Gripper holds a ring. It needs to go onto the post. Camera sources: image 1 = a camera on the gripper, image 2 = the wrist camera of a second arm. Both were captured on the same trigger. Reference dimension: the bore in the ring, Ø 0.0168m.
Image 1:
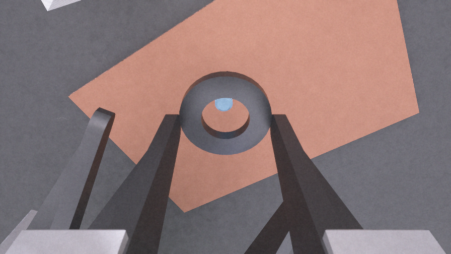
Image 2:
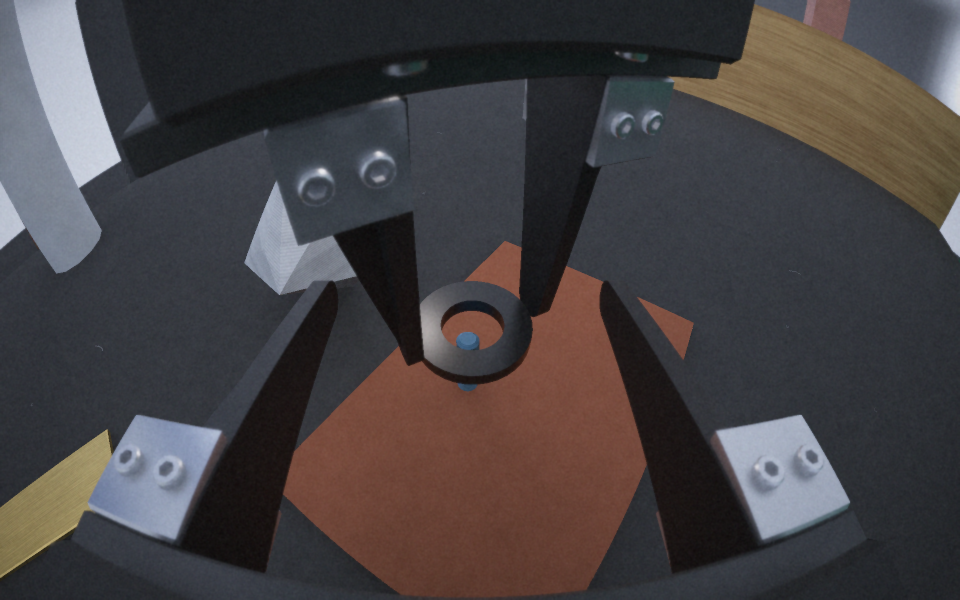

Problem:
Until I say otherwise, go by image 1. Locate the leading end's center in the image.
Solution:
(225, 112)
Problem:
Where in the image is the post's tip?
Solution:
(223, 104)
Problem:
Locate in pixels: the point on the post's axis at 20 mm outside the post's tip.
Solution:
(224, 135)
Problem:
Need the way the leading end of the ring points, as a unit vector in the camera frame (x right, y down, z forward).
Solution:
[0.00, -0.57, 0.82]
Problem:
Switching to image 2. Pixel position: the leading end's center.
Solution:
(472, 334)
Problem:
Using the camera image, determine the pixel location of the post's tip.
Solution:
(467, 338)
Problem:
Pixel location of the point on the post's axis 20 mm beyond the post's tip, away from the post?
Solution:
(468, 286)
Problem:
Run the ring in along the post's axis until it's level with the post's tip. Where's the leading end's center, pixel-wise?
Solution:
(472, 341)
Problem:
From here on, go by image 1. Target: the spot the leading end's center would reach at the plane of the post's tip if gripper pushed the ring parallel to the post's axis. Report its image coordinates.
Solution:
(225, 108)
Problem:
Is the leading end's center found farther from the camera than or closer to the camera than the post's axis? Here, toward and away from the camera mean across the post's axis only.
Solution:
farther
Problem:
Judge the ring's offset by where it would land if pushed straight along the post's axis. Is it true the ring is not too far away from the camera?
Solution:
No
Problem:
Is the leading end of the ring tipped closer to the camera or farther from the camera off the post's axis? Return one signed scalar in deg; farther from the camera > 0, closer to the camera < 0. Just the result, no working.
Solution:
-2
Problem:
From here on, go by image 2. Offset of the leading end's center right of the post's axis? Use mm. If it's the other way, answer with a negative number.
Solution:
1.2
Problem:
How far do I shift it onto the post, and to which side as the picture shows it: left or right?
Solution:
1.2 mm to the left
